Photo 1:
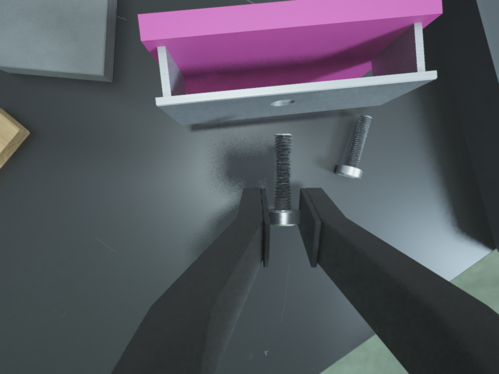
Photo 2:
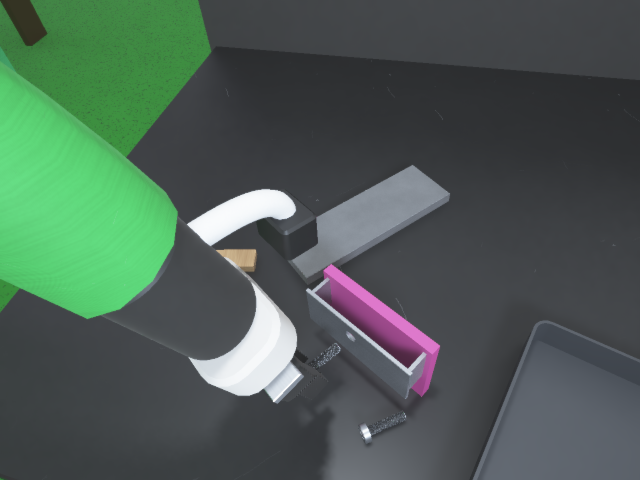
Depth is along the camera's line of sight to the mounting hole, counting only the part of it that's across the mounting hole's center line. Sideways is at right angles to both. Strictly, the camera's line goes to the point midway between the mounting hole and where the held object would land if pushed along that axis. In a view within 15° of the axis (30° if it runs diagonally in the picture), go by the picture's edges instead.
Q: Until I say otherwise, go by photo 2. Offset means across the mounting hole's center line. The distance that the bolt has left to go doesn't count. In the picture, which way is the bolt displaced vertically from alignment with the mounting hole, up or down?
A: Up
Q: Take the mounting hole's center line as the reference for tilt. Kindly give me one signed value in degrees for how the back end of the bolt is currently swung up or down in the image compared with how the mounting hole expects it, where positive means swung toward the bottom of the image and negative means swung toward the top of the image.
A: -6°
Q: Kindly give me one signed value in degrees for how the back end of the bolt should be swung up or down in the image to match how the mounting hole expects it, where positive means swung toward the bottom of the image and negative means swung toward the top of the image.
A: +6°
